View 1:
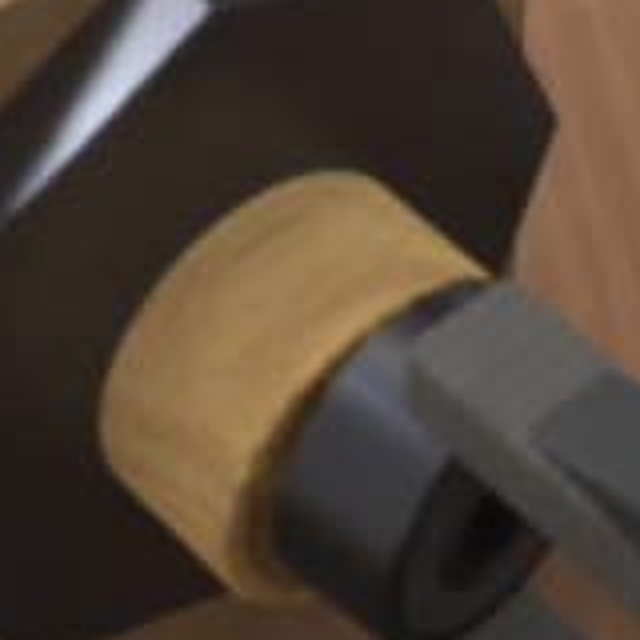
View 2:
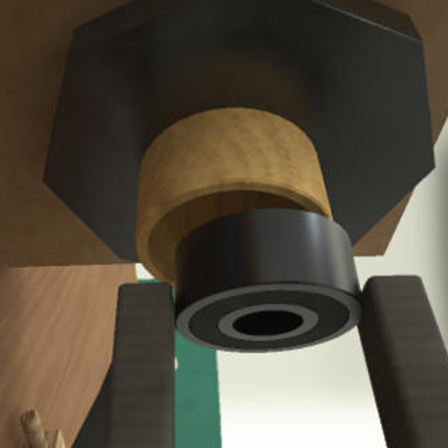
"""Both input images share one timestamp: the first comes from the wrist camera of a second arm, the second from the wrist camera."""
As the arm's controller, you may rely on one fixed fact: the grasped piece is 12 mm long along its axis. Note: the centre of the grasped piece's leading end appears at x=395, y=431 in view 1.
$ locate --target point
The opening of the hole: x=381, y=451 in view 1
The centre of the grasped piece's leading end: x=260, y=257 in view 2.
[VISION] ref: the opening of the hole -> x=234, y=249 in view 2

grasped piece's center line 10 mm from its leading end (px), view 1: x=488, y=498
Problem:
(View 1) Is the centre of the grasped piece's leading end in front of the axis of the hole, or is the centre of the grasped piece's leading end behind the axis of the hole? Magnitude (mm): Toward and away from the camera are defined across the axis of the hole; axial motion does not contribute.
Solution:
in front, 3.9 mm
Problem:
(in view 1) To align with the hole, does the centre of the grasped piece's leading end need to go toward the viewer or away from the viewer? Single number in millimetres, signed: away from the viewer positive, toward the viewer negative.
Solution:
+3.9
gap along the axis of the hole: 1.8 mm
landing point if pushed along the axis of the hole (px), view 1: x=380, y=418
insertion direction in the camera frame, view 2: [-0.01, -0.79, 0.62]
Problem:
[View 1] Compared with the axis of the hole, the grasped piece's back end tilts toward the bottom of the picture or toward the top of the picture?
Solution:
up
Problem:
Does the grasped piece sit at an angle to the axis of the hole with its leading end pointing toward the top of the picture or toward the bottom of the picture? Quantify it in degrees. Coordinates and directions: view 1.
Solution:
down, 6°
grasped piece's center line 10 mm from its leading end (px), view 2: x=266, y=313
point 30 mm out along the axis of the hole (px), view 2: x=249, y=433
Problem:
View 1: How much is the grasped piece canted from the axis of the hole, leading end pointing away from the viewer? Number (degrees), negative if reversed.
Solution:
-3
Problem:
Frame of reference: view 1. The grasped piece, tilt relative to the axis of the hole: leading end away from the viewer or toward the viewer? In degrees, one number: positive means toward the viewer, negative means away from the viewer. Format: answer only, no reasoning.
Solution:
+3
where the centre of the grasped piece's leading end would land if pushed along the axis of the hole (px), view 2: x=259, y=248
